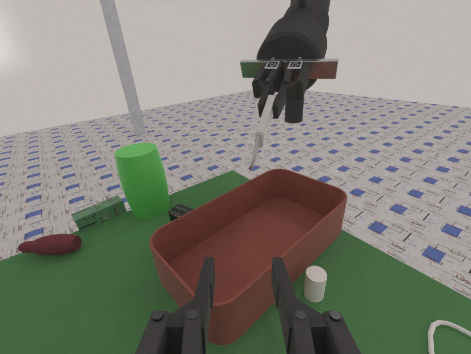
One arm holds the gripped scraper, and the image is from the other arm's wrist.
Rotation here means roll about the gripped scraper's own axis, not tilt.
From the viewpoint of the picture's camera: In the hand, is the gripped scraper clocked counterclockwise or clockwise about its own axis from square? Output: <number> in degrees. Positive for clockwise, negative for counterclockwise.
9

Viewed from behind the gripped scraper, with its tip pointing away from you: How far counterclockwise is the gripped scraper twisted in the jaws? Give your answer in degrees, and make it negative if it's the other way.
9

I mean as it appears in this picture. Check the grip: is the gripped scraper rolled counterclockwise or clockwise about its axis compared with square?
Clockwise
